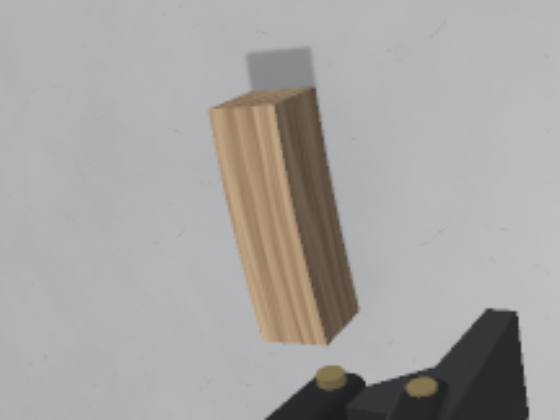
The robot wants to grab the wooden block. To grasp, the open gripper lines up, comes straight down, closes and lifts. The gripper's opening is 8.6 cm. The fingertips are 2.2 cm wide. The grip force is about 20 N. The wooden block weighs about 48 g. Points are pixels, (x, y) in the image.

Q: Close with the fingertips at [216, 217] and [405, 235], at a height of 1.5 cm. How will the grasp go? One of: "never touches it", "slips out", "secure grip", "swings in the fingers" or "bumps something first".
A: secure grip
